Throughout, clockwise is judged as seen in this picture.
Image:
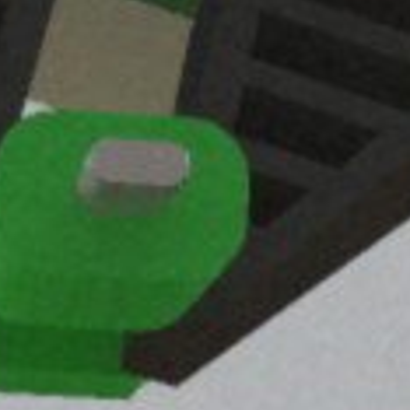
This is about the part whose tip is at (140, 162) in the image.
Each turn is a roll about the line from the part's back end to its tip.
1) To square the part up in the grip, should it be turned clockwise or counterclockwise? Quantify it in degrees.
Clockwise, 15°
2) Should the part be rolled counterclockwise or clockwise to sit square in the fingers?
Clockwise
